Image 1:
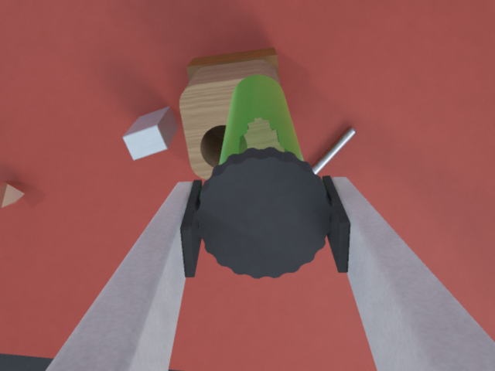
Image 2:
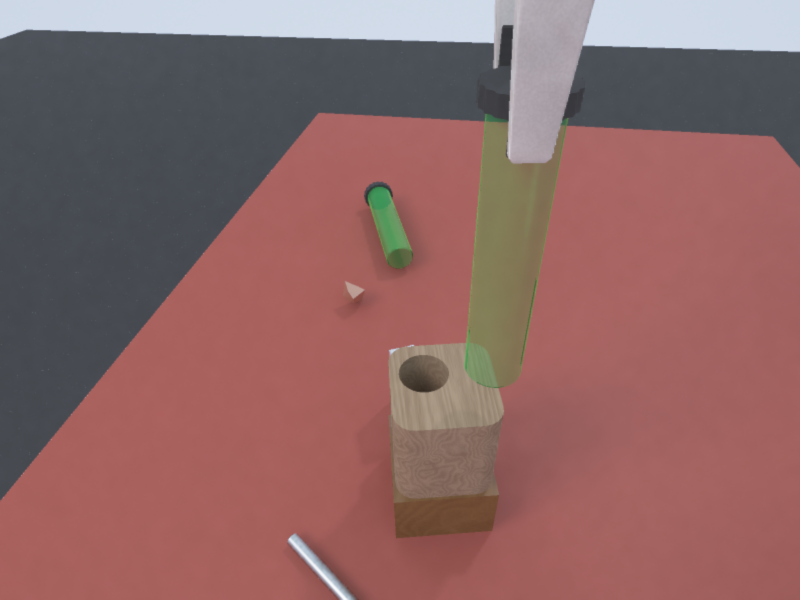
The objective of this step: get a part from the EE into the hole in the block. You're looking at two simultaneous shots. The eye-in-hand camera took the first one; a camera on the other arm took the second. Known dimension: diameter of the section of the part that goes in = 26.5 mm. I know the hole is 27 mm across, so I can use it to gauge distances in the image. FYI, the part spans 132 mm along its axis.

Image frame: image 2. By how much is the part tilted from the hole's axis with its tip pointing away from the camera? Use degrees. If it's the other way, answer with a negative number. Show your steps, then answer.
If it were straight, the part would be seen about 43° from end-on
It's seen about 43° from end-on
Its back end leans 43 - 43 = 0°
So: 0

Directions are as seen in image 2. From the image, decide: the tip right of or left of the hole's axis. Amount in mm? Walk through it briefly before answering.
Tip at (492, 367), hole at (423, 373)
Gap along the axis ≈ 26.6 mm
Pushed straight in, it lands at (487, 403)
Its miss has a component of 65.7 px right
Scale that way ≈ 1.93 px/mm
Offset = 65.7 / 1.93 = 34.0 mm
So: right, 34.0 mm

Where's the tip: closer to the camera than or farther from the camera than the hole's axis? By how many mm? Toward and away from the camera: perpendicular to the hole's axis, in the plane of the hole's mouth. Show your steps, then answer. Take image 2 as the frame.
Image 2: tip at (492, 367), hole at (423, 373)
Image 1: tip at (258, 101), hole at (223, 148)
Let g be the gap along the axis, d the offset away from image 2's camera, and s the offset to the right in image 2
s ≈ 34.1 mm
In image 2 it looks 3.1 mm out along the axis: 0.67 g + 0.74 d - 0.07 s = 3.1
In image 1 it looks 13.0 mm across the axis (right is positive): -0.99 d - 0.11 s = 13.0
Solving: g = 26.9 mm, d = -16.9 mm
So: closer, 16.9 mm
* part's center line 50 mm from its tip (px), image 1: (259, 129)
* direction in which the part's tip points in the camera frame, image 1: [0.00, -0.39, 0.92]
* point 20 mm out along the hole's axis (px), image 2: (424, 346)
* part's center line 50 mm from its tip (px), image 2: (503, 284)
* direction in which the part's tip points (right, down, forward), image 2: [0.02, 0.77, 0.64]
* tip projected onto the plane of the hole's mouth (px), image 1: (257, 90)
